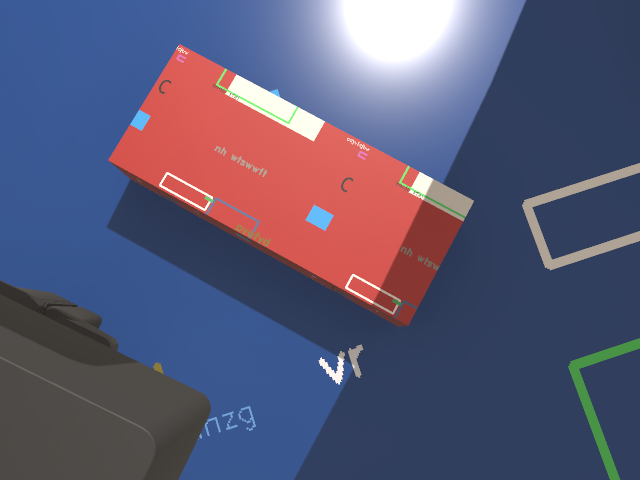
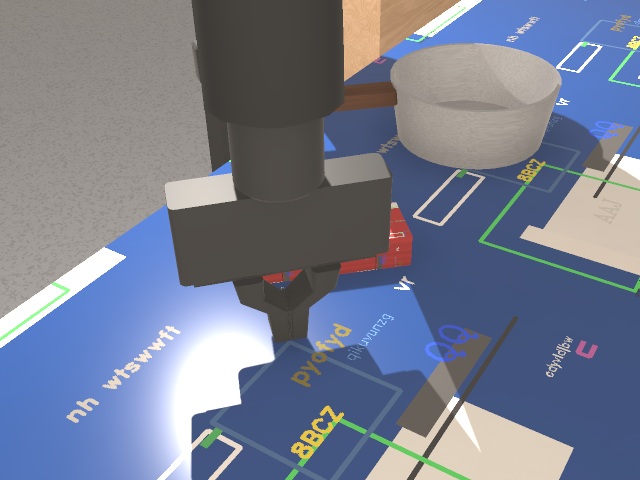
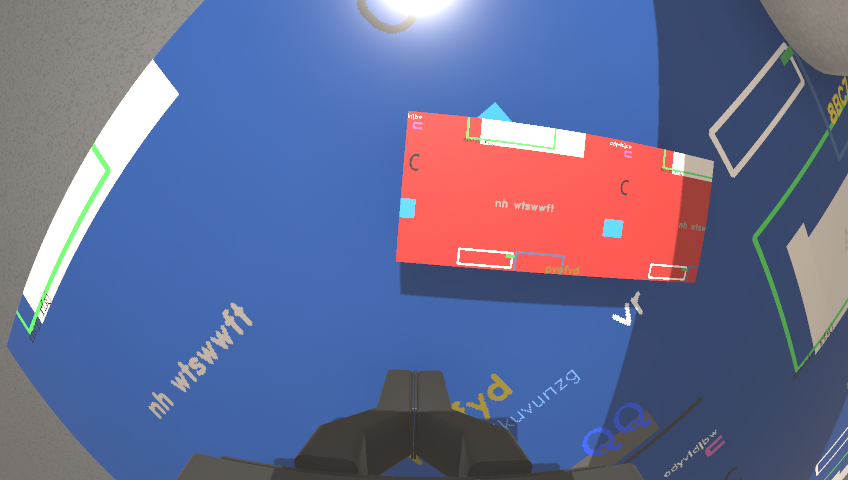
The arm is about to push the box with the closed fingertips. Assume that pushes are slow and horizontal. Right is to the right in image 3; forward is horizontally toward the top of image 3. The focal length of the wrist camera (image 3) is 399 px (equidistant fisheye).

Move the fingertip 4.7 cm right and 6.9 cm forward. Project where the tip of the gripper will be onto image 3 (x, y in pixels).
(545, 221)

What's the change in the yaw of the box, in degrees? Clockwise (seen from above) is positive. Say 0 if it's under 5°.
0

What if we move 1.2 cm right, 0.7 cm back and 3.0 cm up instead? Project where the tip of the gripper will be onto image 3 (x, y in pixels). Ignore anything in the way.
(449, 457)

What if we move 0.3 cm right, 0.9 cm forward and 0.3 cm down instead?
(423, 372)

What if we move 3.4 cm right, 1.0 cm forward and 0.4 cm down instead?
(500, 367)

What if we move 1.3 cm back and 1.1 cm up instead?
(414, 438)

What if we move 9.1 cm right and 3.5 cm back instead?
(608, 442)

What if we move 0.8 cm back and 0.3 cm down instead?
(414, 408)
